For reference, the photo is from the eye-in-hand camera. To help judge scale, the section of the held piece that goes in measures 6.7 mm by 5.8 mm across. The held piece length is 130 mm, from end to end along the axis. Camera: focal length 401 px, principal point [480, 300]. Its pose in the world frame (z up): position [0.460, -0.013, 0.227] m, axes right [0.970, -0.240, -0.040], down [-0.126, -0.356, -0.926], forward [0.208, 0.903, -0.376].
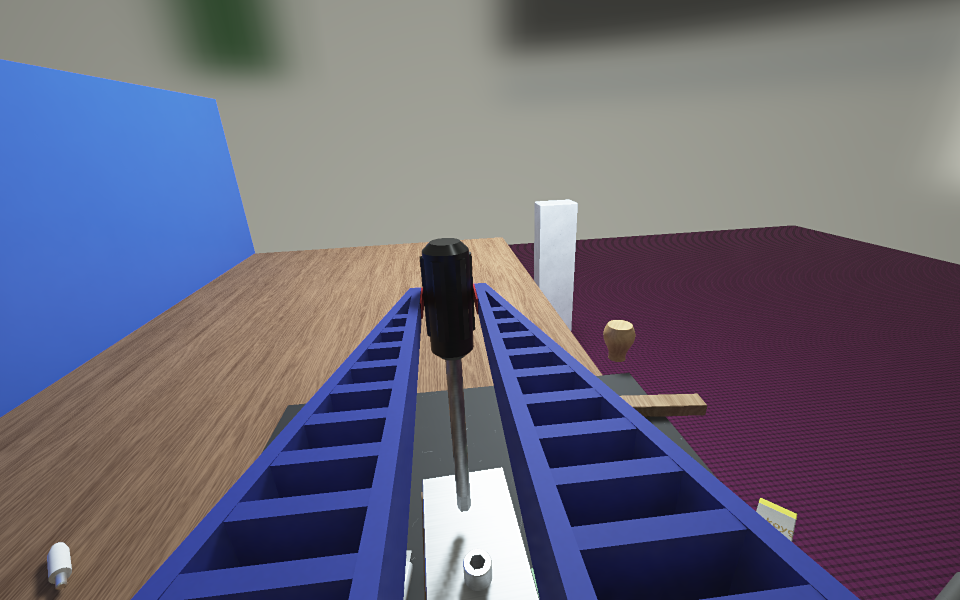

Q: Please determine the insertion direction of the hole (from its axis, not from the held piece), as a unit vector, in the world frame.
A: [0.00, 0.00, -1.00]
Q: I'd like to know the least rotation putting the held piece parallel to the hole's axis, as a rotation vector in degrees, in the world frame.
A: [0, 0, 0]
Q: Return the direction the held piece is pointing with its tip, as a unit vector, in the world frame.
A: [0.00, 0.00, -1.00]
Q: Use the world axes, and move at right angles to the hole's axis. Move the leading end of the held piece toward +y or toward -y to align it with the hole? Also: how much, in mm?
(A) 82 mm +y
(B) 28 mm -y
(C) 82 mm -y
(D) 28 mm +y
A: B
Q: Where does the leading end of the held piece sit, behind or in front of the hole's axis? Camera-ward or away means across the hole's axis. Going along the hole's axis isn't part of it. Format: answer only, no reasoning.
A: Behind
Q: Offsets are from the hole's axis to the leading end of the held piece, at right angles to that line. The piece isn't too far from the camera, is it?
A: Yes, it is.
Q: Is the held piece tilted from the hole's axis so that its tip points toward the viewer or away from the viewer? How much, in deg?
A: 0°
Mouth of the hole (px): [477, 561]
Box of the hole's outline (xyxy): [469, 554, 485, 569]
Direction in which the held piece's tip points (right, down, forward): [0.04, 0.93, 0.38]
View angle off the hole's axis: 35°
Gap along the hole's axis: 0 mm
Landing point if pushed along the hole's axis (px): [464, 507]
